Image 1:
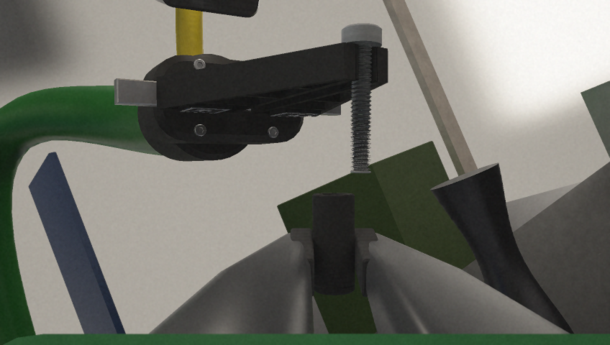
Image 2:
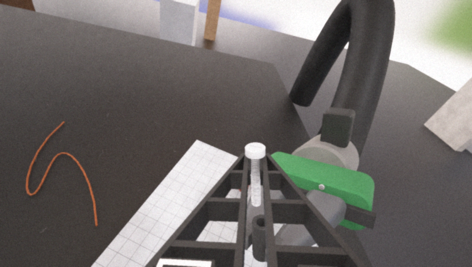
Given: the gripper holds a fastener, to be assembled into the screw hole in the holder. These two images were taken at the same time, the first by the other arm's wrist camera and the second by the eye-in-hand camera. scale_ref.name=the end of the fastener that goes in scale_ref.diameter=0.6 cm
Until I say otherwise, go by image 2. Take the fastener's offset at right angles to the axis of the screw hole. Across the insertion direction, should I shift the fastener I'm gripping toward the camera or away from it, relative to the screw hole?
I should shift it toward the camera.

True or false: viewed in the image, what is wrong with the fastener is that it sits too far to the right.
False

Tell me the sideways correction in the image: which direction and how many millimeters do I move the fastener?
Right, 3.7 mm

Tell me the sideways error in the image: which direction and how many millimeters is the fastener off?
Left, 3.7 mm
